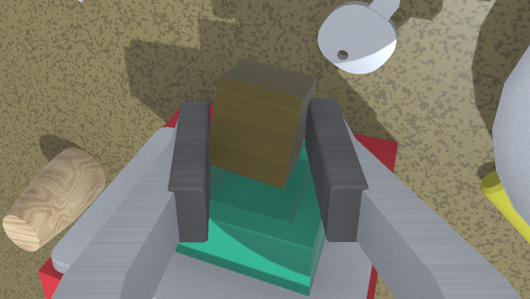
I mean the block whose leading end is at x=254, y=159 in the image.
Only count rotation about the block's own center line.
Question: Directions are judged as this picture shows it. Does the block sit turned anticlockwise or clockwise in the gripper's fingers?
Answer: clockwise
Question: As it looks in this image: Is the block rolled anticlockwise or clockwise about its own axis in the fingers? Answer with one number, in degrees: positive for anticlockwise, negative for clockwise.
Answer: -19
